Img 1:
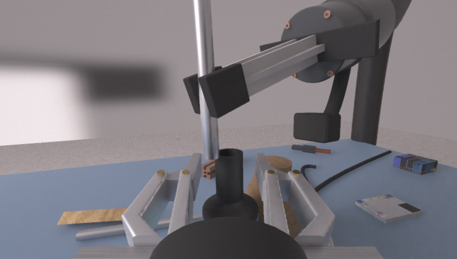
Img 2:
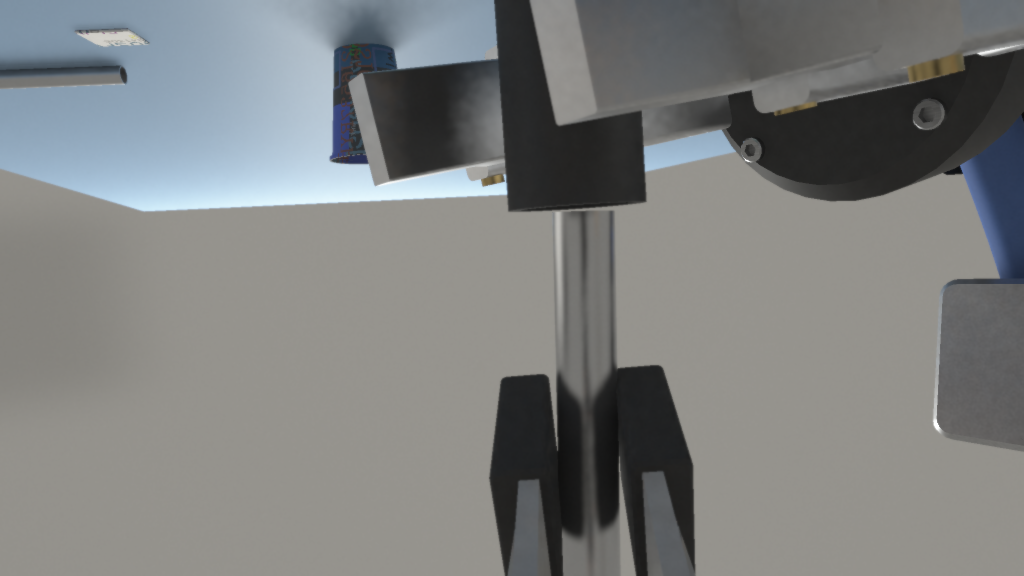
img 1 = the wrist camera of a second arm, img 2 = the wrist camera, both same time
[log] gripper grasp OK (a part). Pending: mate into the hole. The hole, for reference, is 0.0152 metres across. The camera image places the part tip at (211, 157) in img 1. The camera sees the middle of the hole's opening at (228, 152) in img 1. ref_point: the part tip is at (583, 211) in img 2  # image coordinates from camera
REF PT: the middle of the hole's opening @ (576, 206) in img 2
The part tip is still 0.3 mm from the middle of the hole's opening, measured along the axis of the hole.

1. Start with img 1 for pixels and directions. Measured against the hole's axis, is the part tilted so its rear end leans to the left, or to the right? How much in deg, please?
left, 1 deg
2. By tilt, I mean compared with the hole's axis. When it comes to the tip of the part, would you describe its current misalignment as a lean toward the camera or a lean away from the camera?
Toward
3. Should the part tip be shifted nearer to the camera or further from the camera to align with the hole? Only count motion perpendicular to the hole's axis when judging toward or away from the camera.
further
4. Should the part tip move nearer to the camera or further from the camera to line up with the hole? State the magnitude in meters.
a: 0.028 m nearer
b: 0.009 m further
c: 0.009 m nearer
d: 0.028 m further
b
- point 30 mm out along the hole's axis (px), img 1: (227, 106)
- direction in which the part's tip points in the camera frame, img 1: [0.05, 0.98, 0.17]
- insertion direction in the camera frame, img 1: [0.03, 0.98, 0.20]
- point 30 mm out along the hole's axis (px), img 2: (589, 425)
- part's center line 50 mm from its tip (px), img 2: (589, 526)
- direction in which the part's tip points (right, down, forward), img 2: [-0.03, -1.00, -0.07]
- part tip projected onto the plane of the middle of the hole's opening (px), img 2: (583, 209)
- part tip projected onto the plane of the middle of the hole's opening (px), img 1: (211, 157)
